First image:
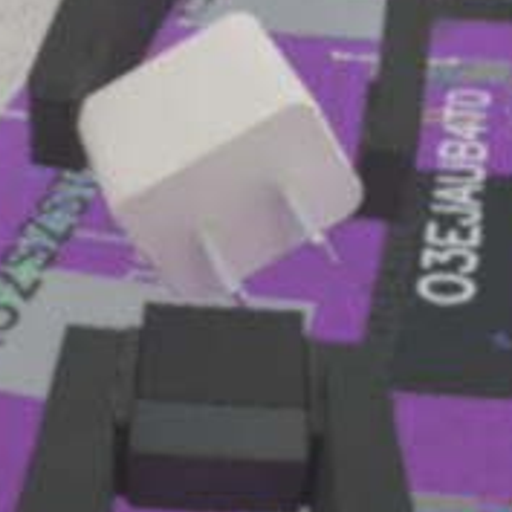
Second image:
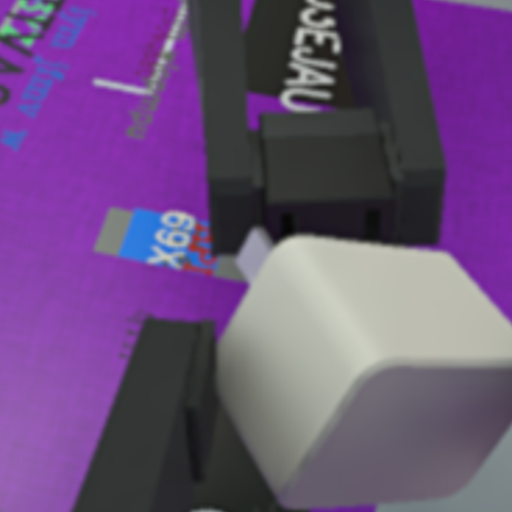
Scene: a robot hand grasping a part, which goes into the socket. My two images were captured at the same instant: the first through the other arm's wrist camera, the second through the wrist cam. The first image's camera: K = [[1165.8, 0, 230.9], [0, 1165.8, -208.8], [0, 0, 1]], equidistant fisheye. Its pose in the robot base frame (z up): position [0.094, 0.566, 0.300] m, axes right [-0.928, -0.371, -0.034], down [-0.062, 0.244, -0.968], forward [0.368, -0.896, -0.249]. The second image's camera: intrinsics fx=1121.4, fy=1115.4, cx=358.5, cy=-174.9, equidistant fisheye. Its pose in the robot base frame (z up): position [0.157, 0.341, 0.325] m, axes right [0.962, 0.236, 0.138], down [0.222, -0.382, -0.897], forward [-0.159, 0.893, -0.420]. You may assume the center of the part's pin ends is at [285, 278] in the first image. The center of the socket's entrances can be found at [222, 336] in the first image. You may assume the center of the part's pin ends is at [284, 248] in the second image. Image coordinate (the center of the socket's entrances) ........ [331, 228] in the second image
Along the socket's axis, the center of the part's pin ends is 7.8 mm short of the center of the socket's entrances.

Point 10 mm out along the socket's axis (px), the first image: [224, 283]
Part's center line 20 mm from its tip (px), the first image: [233, 187]
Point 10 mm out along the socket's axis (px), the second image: [338, 272]
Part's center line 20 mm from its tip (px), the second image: [347, 338]
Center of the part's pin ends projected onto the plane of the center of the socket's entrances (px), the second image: [280, 214]
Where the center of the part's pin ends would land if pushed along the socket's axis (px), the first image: [285, 320]

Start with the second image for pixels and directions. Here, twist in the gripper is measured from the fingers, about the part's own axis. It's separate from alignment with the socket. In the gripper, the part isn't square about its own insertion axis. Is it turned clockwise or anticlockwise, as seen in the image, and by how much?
clockwise, 29°

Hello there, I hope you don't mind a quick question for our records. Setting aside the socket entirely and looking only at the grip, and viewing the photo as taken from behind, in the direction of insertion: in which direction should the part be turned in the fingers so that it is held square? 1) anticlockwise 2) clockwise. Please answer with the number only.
1

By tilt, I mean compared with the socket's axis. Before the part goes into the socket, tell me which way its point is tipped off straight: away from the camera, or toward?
Toward

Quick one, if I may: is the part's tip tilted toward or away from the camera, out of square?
Toward

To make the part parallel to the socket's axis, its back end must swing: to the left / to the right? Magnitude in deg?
Left, 20 deg

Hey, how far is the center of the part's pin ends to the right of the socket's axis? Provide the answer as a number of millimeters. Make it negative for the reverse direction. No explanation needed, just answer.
-7.3

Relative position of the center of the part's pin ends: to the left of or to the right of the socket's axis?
Left

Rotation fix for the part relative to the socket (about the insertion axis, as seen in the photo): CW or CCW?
CCW

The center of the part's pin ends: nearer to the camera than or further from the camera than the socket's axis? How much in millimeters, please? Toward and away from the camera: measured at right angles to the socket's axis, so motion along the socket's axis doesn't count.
Nearer, 4.3 mm

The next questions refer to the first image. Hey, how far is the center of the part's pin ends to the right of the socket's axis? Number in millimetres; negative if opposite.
+7.9

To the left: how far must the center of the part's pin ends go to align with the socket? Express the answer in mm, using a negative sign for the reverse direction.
+7.9
